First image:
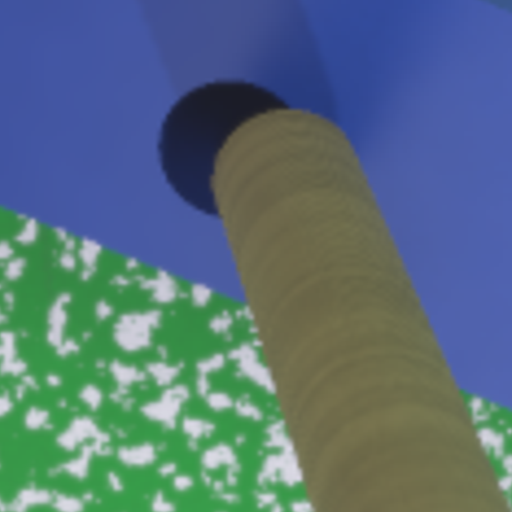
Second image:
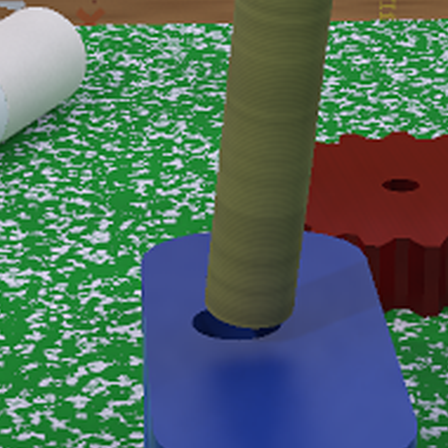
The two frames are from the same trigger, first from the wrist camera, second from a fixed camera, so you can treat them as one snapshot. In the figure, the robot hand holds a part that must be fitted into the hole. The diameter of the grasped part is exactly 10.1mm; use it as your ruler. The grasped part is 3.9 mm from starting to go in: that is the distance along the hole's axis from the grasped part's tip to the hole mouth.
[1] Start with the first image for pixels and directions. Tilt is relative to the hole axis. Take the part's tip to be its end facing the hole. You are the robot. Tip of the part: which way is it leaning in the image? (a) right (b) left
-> b
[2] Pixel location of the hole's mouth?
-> (232, 150)
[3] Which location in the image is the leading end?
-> (286, 179)
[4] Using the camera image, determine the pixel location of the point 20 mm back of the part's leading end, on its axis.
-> (331, 300)
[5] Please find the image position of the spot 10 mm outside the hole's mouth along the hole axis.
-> (220, 207)
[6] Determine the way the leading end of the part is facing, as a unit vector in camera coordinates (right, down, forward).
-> [-0.21, -0.47, 0.86]
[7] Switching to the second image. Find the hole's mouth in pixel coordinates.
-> (236, 322)
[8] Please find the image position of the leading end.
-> (249, 303)
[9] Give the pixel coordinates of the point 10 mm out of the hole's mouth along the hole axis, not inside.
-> (236, 240)
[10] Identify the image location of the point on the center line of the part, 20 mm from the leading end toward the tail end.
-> (266, 148)
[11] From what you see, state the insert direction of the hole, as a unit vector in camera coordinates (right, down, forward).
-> [0.01, 0.92, 0.38]
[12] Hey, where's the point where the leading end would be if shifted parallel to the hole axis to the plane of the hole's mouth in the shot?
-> (249, 335)
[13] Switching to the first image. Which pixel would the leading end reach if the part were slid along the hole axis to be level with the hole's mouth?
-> (290, 157)
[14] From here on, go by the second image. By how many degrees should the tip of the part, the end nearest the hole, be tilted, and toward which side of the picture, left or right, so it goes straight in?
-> 6° to the right
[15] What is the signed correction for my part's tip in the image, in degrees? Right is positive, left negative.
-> 6°
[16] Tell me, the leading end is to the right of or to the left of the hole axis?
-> right
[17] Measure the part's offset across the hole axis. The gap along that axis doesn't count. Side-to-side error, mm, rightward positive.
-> 1.4 mm
